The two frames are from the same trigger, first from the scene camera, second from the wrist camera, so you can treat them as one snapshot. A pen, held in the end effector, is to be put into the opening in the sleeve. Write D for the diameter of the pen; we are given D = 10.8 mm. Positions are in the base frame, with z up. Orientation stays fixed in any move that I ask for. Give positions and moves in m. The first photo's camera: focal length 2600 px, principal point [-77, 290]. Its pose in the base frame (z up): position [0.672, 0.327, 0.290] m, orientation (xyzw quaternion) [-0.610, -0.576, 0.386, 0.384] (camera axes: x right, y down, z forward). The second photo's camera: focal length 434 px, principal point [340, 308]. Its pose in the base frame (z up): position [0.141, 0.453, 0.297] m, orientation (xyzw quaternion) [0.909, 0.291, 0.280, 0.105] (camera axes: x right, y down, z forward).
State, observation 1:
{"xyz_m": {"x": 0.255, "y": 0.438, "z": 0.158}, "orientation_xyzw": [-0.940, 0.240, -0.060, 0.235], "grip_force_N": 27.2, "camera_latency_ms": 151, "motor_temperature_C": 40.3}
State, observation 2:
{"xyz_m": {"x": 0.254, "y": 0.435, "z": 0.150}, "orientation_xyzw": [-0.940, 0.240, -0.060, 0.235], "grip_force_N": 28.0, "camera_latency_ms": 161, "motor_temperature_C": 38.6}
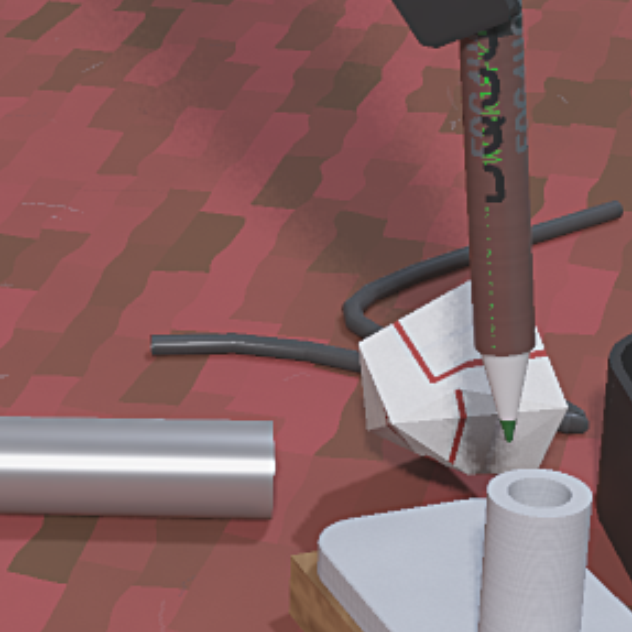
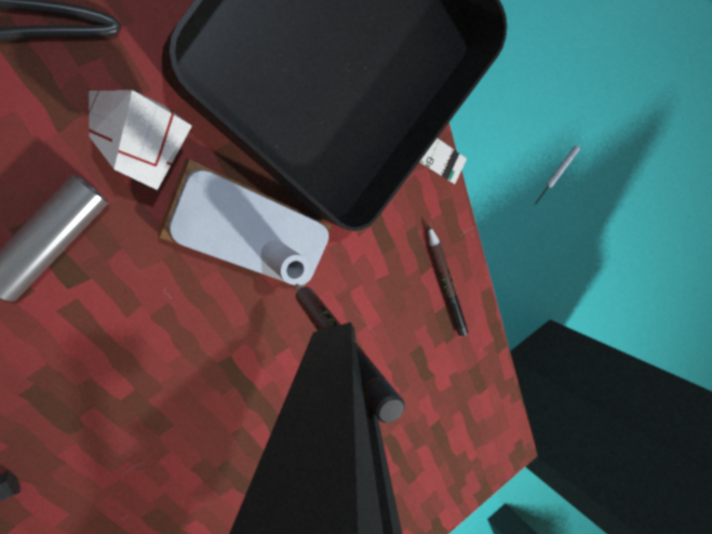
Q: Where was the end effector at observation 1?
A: {"x": 0.255, "y": 0.438, "z": 0.158}

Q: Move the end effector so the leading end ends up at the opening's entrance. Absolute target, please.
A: {"x": 0.253, "y": 0.441, "z": 0.139}

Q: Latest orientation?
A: [-0.940, 0.240, -0.060, 0.235]
